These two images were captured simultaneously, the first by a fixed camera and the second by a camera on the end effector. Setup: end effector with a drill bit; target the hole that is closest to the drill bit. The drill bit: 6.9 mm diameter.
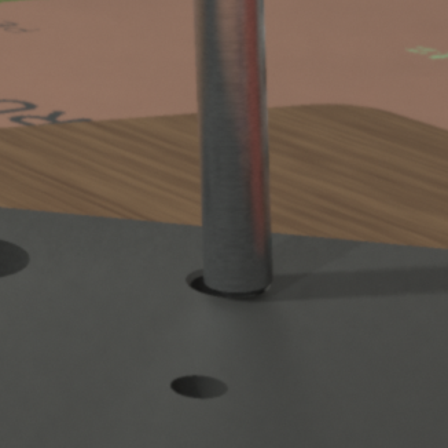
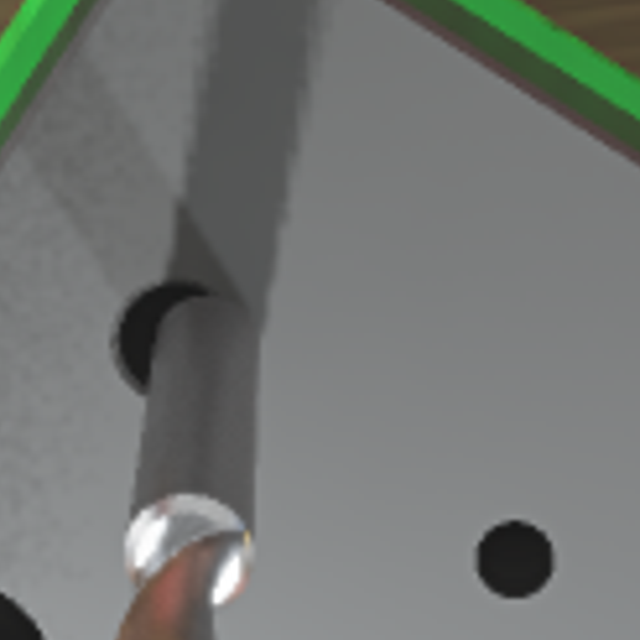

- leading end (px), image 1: [238, 286]
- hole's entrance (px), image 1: [227, 282]
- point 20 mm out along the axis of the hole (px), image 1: [239, 89]
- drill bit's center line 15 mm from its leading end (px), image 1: [233, 141]
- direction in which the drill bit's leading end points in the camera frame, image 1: [0.05, 0.97, 0.23]
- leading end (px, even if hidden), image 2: [207, 342]
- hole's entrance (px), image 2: [174, 341]
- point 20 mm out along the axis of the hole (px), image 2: [171, 440]
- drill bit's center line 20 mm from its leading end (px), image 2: [196, 470]
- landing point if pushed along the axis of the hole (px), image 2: [207, 340]
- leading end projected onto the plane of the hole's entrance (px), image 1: [238, 289]

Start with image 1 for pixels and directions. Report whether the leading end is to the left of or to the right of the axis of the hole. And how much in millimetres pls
right, 1 mm

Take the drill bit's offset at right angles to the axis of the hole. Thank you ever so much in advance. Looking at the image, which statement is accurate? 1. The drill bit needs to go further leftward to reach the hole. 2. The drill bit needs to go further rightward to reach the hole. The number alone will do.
1

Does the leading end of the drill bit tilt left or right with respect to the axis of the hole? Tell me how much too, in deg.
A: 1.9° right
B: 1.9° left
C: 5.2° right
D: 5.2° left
C

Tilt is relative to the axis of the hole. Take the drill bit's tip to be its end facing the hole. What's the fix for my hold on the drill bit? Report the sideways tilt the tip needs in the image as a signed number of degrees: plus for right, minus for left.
-5.2°

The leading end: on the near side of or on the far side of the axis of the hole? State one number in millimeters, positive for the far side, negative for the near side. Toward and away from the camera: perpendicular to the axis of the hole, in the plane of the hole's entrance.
-2

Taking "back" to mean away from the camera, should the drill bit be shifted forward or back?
back

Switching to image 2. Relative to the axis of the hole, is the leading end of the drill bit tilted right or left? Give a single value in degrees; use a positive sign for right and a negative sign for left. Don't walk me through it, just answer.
2.1

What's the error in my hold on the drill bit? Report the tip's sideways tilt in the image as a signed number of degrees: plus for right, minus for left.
2.1°
